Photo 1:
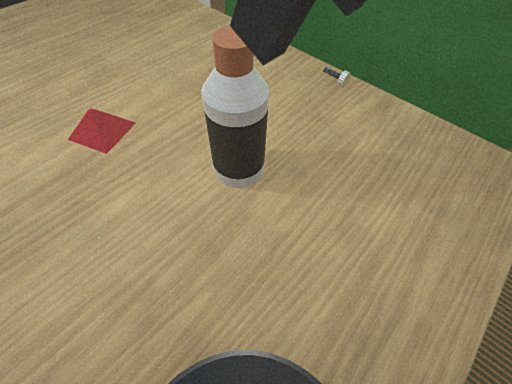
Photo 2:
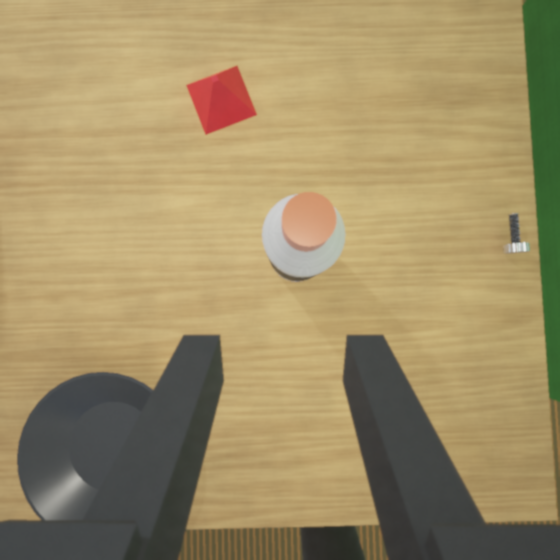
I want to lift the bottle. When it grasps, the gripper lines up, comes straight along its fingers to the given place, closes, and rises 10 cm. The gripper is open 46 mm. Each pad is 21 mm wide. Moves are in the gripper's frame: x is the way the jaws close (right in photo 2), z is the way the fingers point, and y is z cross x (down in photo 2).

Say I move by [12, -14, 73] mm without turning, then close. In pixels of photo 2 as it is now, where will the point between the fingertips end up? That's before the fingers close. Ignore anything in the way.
[303, 261]

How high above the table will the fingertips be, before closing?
116 mm

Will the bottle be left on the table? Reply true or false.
true
